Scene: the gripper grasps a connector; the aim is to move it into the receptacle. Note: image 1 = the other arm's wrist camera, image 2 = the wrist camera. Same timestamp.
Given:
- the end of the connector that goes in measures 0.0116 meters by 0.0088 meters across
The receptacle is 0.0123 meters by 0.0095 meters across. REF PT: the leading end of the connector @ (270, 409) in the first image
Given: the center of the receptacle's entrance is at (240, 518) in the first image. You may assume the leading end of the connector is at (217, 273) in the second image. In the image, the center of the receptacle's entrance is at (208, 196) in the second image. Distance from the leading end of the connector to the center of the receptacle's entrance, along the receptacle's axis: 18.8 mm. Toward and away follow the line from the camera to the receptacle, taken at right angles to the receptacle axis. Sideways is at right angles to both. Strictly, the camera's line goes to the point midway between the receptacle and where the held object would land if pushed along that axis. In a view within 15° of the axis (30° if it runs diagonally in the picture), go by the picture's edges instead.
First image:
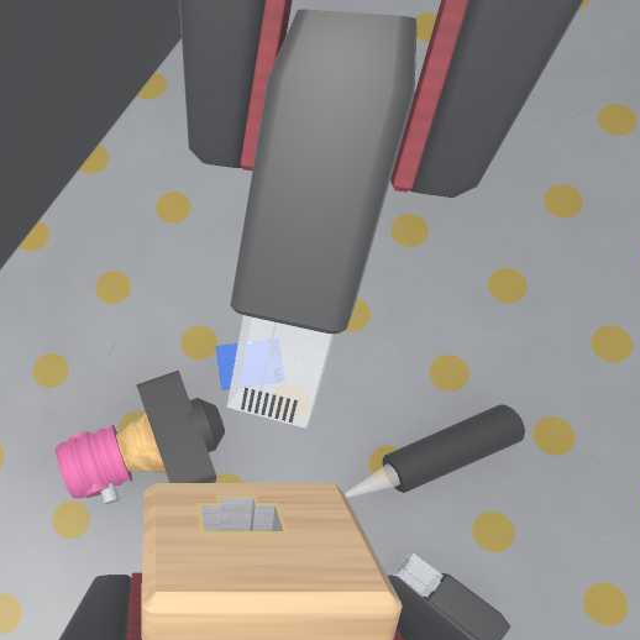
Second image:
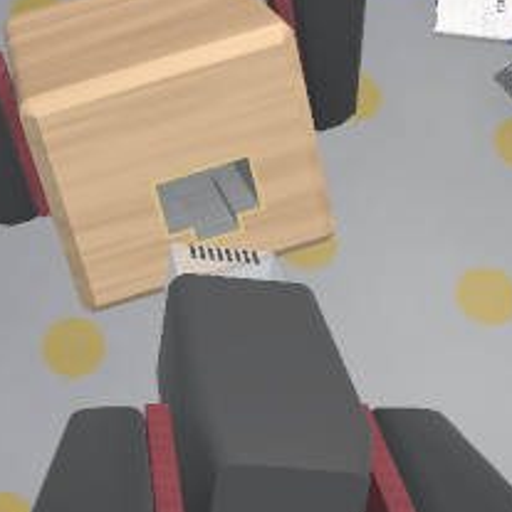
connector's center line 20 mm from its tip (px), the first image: (301, 272)
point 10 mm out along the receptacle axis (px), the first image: (245, 464)
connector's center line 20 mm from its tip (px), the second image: (240, 358)
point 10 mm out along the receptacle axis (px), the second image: (225, 227)
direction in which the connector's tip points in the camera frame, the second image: [-0.02, -0.35, 0.93]
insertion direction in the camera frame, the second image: [-0.13, -0.38, 0.91]
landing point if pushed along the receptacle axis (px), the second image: (186, 208)
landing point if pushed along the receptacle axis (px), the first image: (259, 515)
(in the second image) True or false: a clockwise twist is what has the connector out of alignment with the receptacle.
True
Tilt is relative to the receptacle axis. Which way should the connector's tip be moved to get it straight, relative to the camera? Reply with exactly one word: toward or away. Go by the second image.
toward
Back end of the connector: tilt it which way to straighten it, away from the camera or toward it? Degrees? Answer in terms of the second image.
Away from the camera, 4°
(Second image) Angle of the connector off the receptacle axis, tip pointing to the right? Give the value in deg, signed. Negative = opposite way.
5
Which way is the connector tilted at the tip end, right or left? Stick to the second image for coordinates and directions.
Right
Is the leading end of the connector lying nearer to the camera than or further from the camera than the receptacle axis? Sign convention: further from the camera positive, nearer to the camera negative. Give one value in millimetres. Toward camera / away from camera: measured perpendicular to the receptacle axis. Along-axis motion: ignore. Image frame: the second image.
0
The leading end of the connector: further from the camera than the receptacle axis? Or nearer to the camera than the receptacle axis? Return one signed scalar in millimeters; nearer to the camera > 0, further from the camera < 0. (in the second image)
0
